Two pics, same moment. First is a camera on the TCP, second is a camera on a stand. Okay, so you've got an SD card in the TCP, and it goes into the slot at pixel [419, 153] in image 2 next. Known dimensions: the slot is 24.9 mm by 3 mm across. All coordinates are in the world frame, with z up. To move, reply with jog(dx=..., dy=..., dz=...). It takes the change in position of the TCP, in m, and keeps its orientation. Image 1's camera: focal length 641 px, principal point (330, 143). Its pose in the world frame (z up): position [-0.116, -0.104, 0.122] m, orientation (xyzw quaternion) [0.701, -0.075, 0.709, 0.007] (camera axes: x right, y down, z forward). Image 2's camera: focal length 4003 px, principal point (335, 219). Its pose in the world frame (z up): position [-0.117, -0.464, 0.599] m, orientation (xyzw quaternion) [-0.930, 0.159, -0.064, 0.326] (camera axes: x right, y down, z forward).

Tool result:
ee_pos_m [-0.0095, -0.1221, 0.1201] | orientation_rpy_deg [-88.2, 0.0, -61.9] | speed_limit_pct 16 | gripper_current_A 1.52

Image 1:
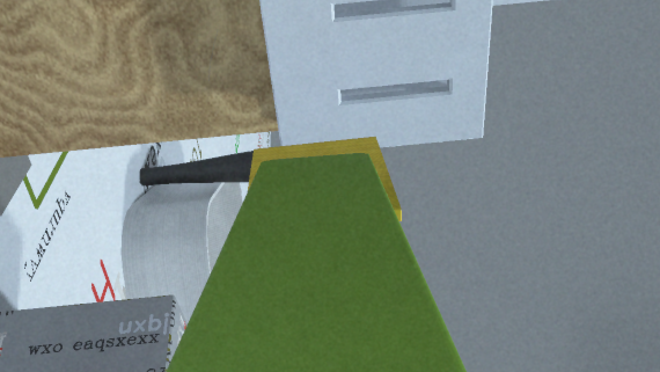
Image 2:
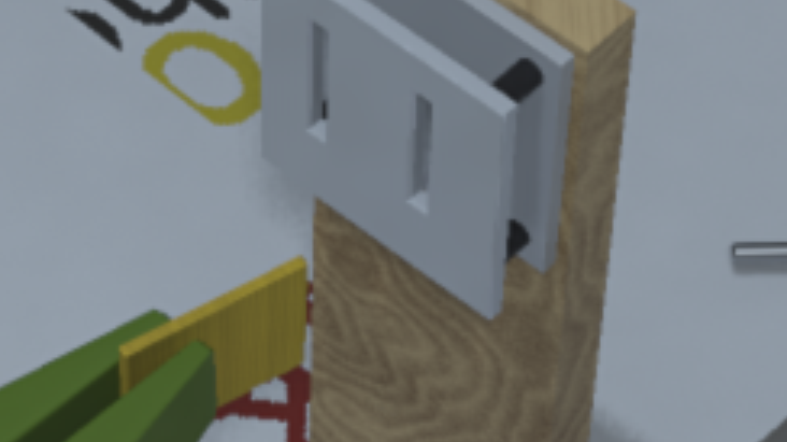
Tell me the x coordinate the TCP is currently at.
-0.0095 m
